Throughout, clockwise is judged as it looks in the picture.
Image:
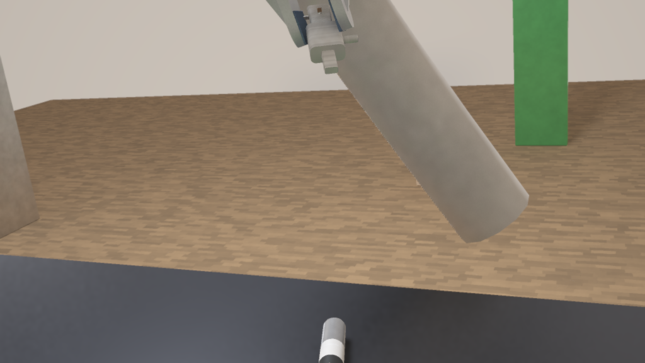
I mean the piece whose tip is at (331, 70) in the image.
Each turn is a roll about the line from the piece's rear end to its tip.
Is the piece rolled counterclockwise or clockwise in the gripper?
Clockwise
